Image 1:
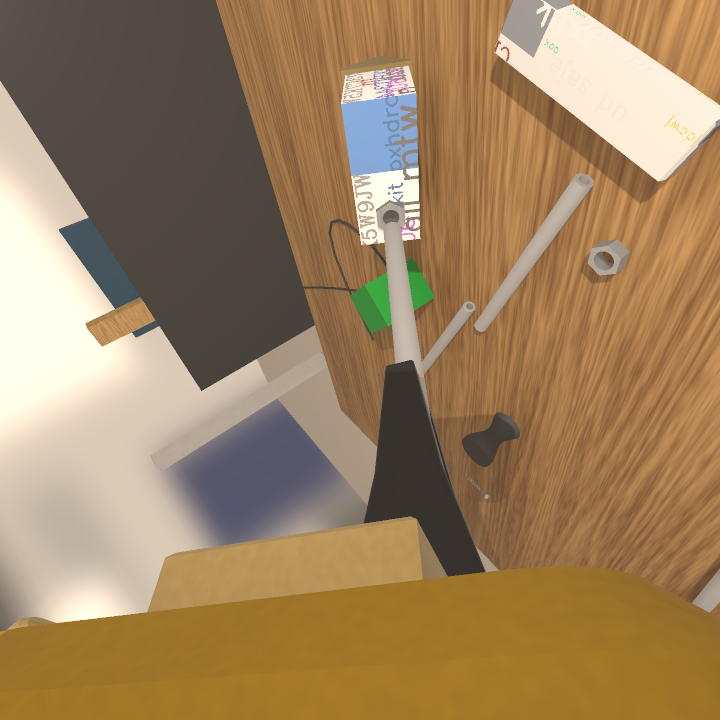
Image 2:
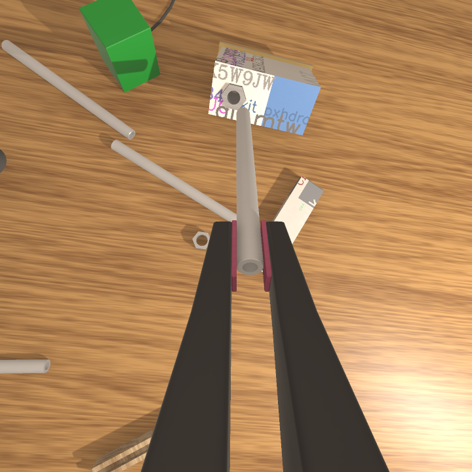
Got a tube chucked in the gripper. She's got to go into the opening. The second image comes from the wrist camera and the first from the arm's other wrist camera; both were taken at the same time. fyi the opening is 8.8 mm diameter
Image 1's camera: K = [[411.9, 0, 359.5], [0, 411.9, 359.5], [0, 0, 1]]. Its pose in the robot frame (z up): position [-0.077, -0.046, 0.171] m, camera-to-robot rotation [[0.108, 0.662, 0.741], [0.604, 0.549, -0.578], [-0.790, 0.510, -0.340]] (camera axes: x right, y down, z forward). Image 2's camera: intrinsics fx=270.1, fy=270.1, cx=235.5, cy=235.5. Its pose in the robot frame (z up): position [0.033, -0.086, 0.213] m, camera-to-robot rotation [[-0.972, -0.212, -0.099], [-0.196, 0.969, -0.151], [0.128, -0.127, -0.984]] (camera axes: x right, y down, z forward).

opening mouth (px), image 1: x=391, y=217
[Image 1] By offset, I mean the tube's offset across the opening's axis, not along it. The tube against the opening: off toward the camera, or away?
toward the camera
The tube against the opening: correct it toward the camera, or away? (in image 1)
away
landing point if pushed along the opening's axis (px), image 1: x=390, y=204
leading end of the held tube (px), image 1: x=392, y=230
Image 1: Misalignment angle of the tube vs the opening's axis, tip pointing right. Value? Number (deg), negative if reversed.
-1
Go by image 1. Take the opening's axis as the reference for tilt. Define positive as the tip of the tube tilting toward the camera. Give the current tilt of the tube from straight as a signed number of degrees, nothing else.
-3
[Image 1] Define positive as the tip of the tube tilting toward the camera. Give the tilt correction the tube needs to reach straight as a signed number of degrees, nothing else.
3
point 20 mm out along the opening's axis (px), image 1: x=392, y=237
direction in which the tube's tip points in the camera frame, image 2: [0.00, -0.71, 0.70]
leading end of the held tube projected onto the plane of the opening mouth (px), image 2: x=244, y=100
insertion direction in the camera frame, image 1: [0.01, -0.73, 0.69]
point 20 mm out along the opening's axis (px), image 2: x=231, y=108
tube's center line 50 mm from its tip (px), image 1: x=399, y=290
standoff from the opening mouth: 25.9 mm
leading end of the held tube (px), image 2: x=243, y=114
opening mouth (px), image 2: x=233, y=97
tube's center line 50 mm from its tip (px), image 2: x=245, y=156
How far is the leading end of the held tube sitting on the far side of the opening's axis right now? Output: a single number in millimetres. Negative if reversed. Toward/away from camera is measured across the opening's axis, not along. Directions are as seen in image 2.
0.7
